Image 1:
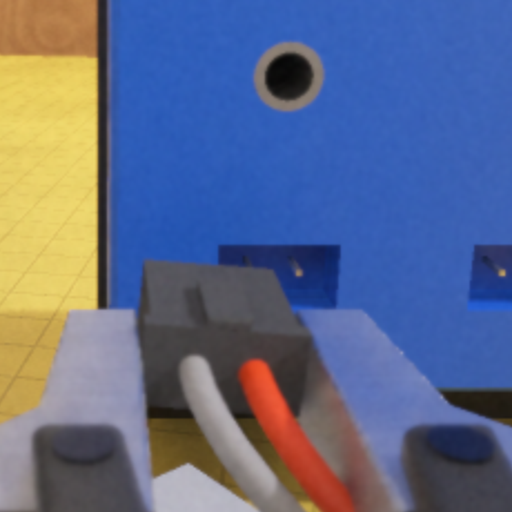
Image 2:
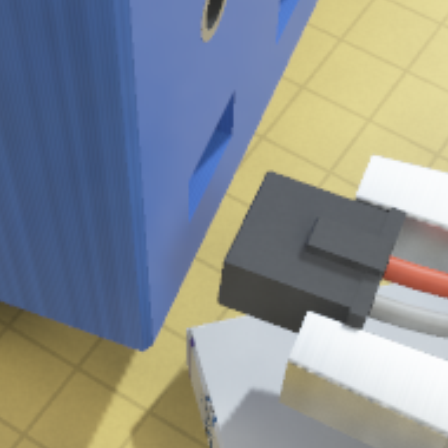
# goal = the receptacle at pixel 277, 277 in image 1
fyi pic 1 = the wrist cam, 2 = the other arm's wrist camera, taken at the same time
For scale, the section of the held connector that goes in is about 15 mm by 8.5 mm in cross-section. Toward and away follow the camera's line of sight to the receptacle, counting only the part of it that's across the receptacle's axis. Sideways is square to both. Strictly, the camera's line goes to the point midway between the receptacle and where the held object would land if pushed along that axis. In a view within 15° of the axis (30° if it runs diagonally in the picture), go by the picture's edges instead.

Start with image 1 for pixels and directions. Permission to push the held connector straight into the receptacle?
No. Swing the held connector's rear end 2° closer to the camera, pivoting on its leading end. Twist it 5° counterclockwise, as seen from its rear end. Shift the held connector 9.2 mm right and 4.8 mm farther from the camera. Then guide it straight in.

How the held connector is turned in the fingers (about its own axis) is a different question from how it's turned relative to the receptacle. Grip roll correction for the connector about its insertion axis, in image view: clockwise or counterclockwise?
counterclockwise

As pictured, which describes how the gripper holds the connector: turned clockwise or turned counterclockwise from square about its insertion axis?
It's held turned clockwise from square.
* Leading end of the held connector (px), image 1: [203, 296]
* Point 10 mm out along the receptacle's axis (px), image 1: [294, 309]
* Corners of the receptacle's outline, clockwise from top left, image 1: [218, 244], [341, 244], [336, 310], [216, 310]
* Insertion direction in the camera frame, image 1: [0.00, -0.25, 0.97]
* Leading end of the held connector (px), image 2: [241, 236]
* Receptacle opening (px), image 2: [211, 156]
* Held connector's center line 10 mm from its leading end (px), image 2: [319, 264]
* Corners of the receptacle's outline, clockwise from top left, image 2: [234, 89], [232, 135], [188, 223], [188, 180]
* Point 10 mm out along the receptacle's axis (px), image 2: [286, 181]
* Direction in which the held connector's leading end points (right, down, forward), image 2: [-0.93, -0.36, 0.13]
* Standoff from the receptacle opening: 8.0 mm
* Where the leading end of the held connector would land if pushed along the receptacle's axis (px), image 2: [180, 216]
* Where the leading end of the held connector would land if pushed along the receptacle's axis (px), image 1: [196, 272]

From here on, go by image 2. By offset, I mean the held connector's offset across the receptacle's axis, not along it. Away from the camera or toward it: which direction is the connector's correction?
Away from the camera.

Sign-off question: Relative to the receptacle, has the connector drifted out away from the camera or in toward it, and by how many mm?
In toward the camera, 6.5 mm
